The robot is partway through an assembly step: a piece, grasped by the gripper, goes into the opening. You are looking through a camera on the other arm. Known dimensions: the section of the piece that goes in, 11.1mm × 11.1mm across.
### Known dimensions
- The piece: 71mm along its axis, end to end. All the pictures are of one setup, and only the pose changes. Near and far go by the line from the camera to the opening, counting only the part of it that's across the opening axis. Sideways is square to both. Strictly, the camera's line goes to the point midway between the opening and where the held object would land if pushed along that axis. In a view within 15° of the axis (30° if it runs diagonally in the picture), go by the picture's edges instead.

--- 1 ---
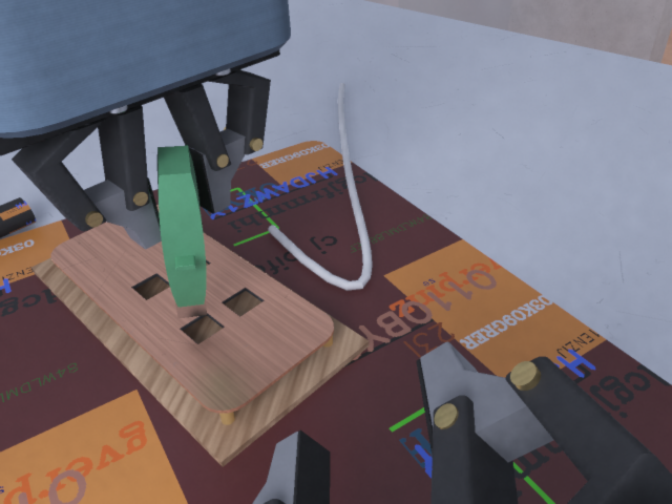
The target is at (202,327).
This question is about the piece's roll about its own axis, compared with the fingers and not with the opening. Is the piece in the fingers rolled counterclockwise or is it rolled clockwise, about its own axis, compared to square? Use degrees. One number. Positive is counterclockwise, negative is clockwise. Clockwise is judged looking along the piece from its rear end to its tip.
-32
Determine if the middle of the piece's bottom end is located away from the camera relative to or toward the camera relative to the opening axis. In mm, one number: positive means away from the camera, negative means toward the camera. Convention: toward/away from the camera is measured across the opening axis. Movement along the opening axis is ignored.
1.7
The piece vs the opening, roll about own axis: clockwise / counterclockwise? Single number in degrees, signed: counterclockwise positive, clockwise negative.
-31
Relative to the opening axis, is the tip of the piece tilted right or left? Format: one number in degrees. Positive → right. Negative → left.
-5
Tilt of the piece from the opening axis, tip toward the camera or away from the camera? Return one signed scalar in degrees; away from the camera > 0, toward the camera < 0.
9
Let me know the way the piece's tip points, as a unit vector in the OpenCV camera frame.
[-0.10, 0.72, 0.69]

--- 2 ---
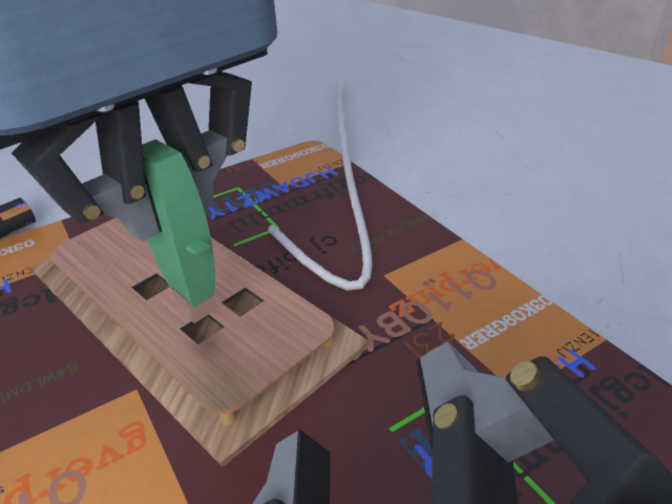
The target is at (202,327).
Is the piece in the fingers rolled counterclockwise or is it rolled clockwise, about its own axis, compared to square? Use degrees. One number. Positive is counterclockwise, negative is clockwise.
0
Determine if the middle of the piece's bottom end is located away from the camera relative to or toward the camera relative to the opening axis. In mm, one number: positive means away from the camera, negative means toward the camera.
0.0
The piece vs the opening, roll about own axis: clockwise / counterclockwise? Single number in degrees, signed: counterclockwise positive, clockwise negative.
0
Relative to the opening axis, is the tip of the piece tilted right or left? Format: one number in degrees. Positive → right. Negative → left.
0
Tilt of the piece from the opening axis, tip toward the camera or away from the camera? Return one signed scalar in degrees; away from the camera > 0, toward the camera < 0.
0
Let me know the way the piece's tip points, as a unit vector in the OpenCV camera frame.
[0.05, 0.79, 0.61]

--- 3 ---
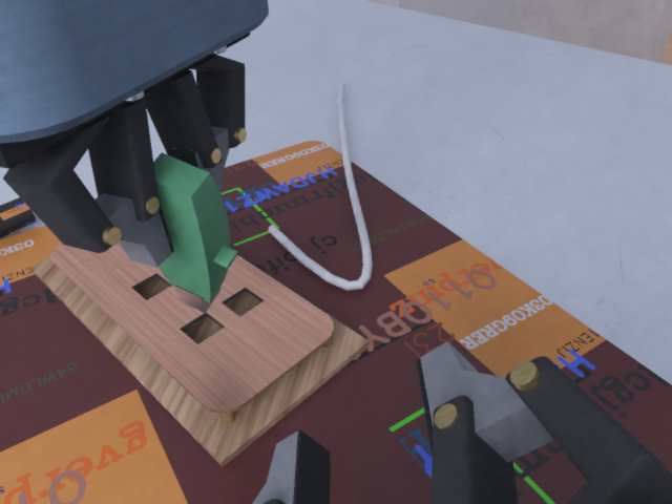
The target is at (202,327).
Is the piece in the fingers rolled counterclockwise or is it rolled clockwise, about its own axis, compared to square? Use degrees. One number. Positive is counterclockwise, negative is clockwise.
3
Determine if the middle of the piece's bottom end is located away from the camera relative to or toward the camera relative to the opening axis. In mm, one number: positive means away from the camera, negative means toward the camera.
-8.0
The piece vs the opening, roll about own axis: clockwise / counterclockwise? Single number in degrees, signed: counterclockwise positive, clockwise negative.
21
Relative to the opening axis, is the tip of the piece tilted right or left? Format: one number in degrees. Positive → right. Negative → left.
-1
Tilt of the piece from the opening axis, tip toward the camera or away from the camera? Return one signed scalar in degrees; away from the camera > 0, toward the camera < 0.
22
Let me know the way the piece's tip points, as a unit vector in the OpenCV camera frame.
[-0.11, 0.53, 0.84]

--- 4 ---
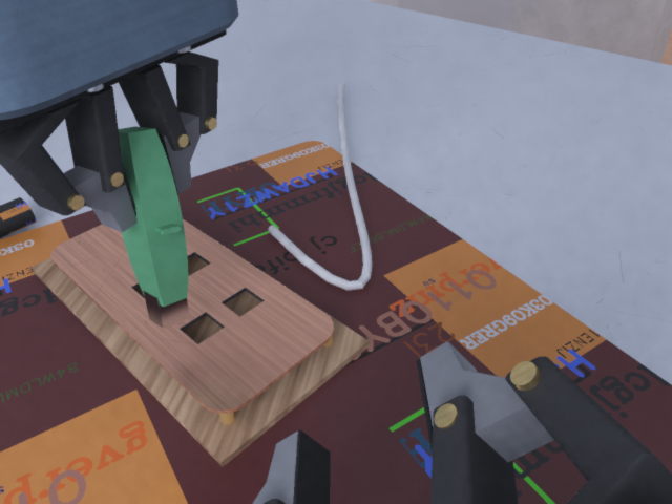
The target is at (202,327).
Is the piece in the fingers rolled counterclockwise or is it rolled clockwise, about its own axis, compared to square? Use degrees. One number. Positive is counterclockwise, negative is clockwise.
-13
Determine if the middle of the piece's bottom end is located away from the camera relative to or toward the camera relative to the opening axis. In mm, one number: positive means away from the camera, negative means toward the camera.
-8.1
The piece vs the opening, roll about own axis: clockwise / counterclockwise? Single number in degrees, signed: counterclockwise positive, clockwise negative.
-1
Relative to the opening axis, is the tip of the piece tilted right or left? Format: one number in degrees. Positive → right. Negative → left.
-5
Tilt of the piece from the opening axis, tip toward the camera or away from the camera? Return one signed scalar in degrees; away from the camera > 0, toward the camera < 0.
-17
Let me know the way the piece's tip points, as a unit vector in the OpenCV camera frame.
[0.08, 0.93, 0.35]

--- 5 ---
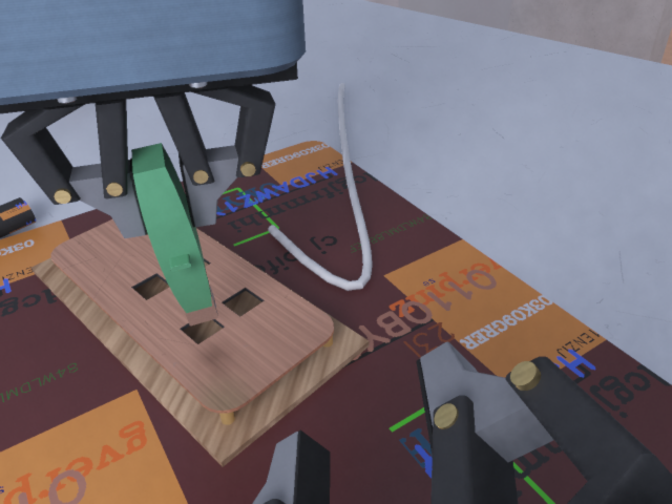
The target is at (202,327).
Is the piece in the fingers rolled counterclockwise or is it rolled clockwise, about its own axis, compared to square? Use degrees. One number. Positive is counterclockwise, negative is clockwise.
2
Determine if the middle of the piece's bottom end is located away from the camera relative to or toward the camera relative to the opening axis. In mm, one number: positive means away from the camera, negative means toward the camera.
-5.2
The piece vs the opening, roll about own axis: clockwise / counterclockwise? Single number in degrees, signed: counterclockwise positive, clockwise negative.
-29
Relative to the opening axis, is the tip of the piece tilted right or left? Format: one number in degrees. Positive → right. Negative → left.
4
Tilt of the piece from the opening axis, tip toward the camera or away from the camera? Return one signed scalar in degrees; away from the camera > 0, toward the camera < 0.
3
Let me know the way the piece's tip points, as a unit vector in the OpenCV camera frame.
[0.08, 0.74, 0.67]

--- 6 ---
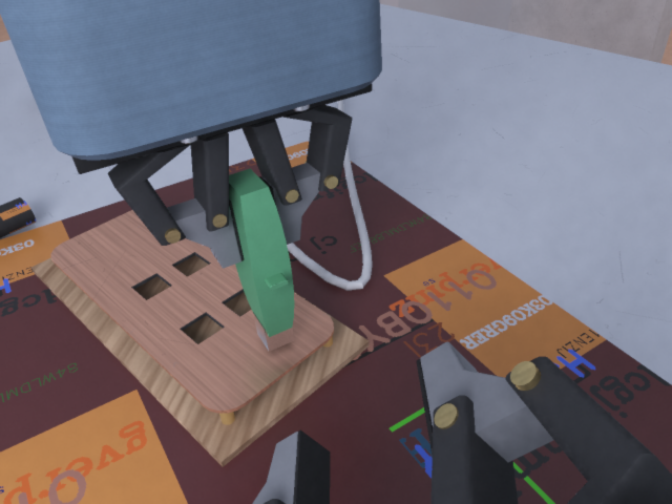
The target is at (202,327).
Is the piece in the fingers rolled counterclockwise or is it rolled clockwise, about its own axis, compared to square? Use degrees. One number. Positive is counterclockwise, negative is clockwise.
0
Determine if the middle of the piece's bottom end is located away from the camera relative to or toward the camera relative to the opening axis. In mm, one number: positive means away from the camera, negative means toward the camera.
-16.5
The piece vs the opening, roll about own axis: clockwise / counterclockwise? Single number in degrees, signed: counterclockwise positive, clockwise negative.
-17
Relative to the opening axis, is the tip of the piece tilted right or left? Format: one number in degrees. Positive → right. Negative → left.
1
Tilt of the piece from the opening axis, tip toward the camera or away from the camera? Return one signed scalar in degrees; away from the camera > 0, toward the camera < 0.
-1
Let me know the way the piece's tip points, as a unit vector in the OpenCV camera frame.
[0.08, 0.80, 0.59]

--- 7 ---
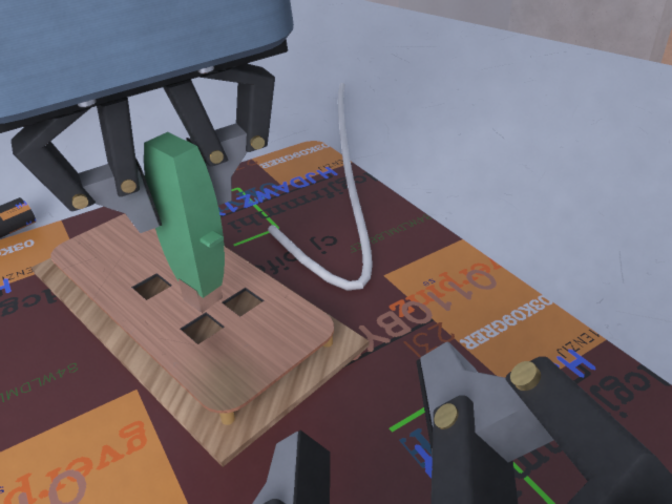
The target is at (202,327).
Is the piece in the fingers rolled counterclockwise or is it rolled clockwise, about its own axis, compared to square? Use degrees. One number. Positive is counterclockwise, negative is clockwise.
22
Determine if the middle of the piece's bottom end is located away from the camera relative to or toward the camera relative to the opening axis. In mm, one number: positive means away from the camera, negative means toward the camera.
3.4
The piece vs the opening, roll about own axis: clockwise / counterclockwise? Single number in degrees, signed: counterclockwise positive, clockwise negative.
5
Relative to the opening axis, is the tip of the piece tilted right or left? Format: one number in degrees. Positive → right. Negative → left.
-2
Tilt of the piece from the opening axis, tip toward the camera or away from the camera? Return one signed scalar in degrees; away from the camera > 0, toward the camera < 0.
3
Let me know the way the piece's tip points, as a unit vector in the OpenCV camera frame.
[0.00, 0.77, 0.64]

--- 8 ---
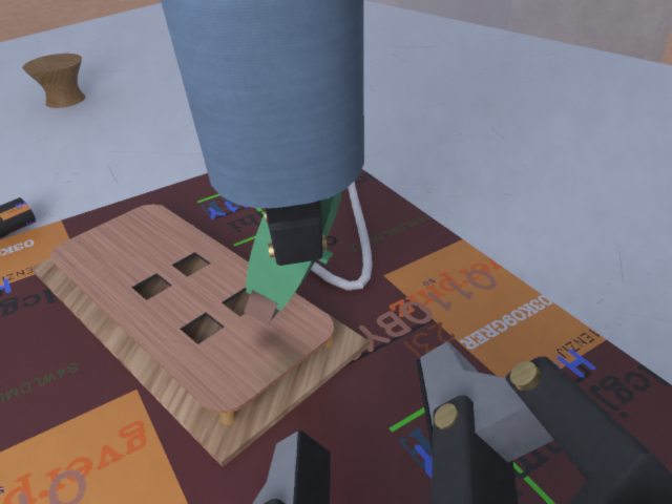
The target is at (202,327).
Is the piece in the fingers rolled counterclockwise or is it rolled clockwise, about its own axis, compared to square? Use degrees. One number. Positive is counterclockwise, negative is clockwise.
-33
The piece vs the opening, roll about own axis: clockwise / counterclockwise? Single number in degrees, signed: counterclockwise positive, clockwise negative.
24
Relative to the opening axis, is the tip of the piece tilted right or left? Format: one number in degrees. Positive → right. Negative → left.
-23
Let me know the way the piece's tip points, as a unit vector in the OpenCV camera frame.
[-0.35, 0.75, 0.55]
